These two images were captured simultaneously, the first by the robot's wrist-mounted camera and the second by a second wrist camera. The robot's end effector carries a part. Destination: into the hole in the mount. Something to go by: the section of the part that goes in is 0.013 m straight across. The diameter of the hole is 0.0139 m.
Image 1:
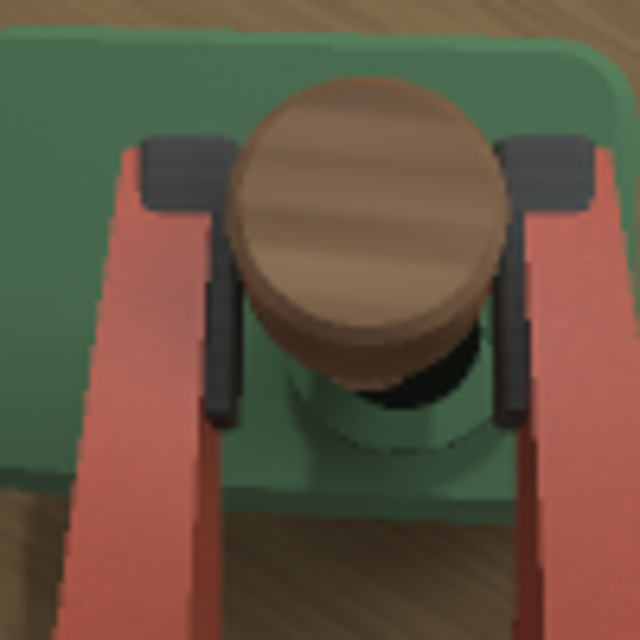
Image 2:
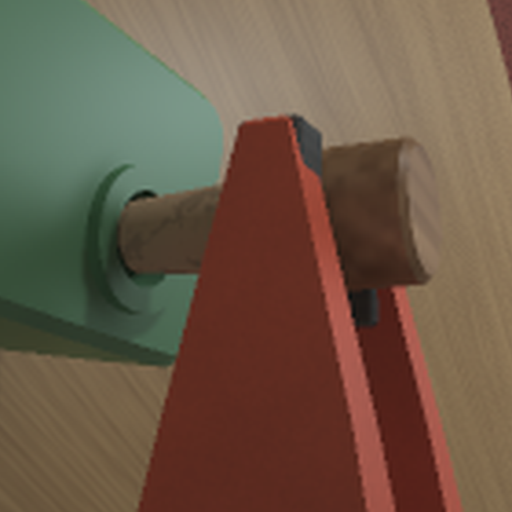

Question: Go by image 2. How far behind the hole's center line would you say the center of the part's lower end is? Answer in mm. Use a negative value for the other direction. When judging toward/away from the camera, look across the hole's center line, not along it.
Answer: -3.2
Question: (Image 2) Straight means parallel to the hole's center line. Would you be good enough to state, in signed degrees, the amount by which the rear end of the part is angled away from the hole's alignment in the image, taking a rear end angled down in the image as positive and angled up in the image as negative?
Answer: -4°
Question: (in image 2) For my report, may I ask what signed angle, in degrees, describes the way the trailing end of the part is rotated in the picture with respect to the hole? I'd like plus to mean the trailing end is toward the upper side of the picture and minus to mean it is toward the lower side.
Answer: +4°
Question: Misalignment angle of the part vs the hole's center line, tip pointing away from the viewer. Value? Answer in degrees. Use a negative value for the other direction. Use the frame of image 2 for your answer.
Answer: -6
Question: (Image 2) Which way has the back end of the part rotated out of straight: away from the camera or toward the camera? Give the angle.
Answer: Away from the camera, 6°
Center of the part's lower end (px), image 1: (366, 336)
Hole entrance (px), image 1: (403, 332)
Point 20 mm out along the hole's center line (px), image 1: (387, 298)
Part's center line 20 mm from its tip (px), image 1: (366, 281)
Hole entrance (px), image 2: (147, 239)
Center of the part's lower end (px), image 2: (137, 236)
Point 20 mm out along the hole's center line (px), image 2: (270, 237)
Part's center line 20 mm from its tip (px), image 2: (269, 225)
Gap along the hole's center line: 0.7 mm
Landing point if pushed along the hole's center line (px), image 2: (133, 236)
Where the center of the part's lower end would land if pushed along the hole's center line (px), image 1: (367, 337)
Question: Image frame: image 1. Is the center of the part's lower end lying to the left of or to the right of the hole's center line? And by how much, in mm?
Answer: 3.2 mm left
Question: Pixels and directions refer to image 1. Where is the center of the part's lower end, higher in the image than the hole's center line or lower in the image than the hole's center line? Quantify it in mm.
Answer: 0.4 mm lower
